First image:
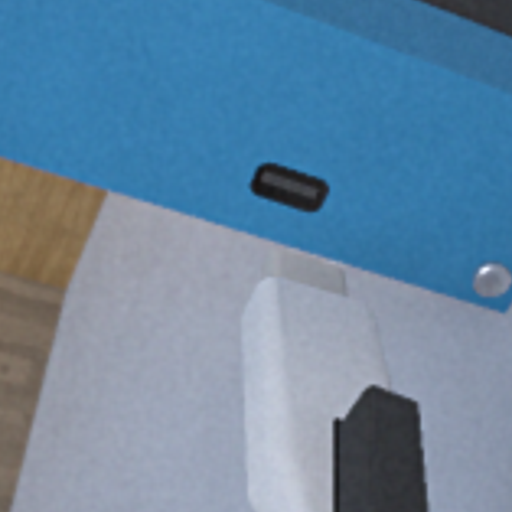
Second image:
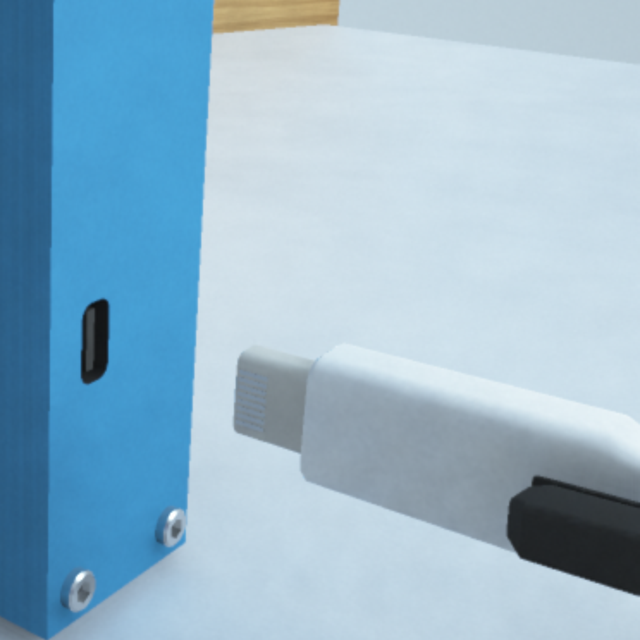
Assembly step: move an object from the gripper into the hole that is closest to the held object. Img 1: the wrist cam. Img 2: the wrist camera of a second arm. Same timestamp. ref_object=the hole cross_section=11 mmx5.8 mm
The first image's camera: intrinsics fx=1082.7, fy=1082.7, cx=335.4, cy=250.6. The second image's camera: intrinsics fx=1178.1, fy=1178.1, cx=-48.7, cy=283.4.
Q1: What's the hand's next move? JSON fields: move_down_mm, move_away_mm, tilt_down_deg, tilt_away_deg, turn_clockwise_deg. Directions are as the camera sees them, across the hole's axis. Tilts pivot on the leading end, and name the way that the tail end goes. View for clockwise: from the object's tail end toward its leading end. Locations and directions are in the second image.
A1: {"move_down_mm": -0.2, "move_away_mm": -0.1, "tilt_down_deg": 0, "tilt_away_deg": 0, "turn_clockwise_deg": 0}

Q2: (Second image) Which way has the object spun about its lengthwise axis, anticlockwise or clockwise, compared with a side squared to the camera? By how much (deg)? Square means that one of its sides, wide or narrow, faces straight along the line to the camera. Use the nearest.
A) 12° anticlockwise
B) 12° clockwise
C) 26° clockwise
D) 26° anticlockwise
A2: D
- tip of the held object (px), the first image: (302,272)
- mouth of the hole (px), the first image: (289,187)
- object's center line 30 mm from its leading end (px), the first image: (324,437)
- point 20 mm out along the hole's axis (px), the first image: (299,265)
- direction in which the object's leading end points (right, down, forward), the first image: [-0.10, -0.53, 0.84]
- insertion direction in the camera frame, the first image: [-0.10, -0.53, 0.84]
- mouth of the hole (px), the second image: (95,341)
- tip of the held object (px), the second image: (245,388)
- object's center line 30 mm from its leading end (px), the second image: (518,469)
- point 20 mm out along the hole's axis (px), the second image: (235,383)
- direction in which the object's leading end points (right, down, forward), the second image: [-0.73, -0.21, 0.66]
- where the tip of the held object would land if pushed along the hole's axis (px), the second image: (95,343)
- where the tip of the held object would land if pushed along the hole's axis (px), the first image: (291,188)

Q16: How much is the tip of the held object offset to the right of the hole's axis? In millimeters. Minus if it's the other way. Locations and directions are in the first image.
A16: 0
